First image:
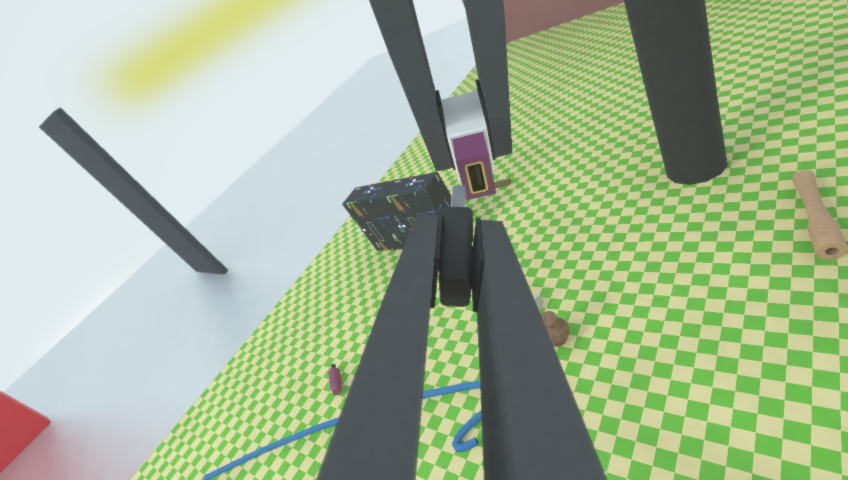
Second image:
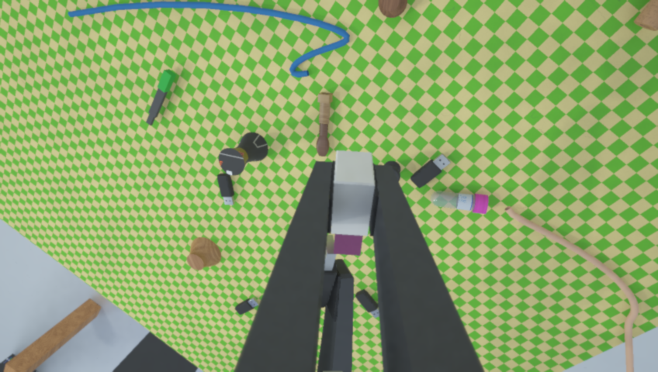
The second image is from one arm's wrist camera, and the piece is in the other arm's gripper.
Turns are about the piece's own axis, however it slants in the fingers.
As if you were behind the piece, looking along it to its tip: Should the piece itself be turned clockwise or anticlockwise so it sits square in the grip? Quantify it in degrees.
5° clockwise
